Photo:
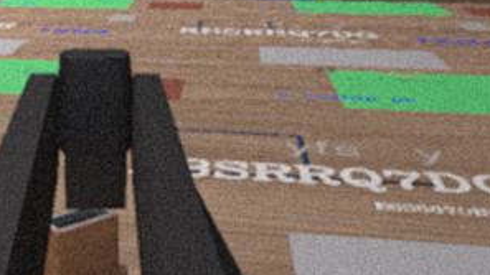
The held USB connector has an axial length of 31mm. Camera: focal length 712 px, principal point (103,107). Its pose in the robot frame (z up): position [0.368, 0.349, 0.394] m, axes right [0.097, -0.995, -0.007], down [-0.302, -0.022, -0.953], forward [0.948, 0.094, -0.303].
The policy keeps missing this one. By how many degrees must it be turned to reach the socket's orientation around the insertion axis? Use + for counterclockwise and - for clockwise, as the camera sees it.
32°
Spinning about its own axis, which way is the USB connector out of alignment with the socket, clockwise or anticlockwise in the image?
It's out clockwise.
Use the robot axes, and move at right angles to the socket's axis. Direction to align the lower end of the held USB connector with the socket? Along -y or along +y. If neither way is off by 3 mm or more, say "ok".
+y
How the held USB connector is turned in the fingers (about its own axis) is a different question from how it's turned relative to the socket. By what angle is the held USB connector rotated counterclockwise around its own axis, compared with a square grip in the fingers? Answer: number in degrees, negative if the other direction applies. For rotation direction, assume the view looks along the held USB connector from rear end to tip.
3
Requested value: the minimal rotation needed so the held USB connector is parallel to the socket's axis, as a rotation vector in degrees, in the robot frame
[0, 1, 0]
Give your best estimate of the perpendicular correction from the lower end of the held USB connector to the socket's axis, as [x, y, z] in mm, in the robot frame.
[4.2, 4.0, 0.0]
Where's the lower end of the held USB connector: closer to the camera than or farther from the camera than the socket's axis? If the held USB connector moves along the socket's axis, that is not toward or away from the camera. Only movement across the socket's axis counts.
closer
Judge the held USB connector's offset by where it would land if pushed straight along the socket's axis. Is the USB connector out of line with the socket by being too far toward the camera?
Yes
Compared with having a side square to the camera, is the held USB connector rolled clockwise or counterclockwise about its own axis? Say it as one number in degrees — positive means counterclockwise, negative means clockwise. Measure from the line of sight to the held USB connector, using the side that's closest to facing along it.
2
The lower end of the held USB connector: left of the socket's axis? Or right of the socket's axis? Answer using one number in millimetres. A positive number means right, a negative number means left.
3.4
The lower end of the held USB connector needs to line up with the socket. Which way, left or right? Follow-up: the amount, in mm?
3.4 mm left
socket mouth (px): (78,216)
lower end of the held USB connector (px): (95,204)
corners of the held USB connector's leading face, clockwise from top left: (65,200), (124,199), (126,209), (65,210)
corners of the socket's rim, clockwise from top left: (46,220), (96,204), (110,212), (59,229)
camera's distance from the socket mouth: 14.9 cm
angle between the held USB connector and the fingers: 90 degrees
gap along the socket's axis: 4.8 mm
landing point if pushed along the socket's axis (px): (95,226)
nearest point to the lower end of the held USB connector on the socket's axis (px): (78,195)
